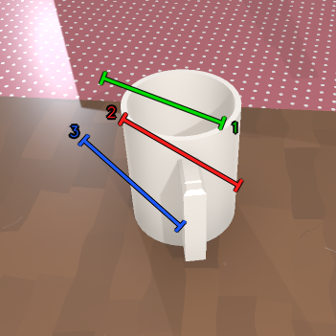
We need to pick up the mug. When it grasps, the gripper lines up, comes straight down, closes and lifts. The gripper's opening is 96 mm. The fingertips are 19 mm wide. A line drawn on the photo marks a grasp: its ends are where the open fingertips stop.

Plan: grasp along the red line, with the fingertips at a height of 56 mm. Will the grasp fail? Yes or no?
No
